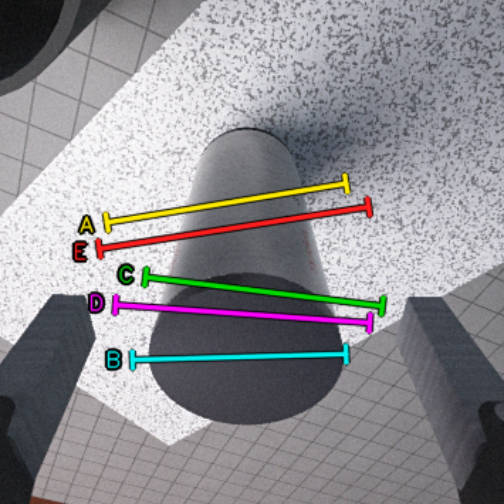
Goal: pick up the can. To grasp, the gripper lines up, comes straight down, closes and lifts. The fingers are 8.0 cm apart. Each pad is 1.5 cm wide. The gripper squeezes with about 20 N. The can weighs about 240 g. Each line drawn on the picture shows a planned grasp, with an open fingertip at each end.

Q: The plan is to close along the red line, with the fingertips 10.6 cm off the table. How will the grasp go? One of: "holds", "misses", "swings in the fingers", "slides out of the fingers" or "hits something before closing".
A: slides out of the fingers
